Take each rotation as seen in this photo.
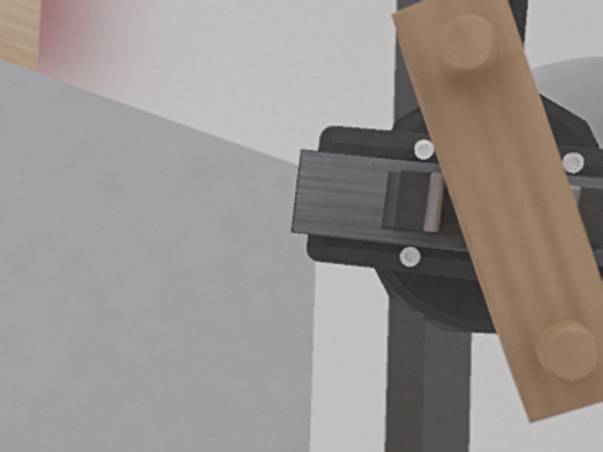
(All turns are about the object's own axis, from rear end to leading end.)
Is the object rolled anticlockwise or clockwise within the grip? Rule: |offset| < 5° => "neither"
Anticlockwise
